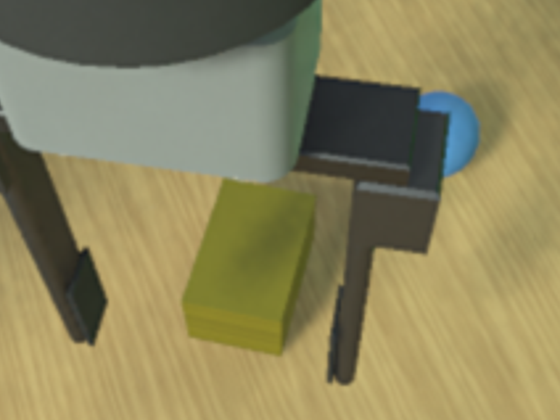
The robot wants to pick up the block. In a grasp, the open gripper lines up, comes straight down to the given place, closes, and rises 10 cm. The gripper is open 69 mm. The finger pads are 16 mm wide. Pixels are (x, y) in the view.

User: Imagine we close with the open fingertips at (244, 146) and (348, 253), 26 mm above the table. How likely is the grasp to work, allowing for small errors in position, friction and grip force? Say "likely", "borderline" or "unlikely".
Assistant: unlikely
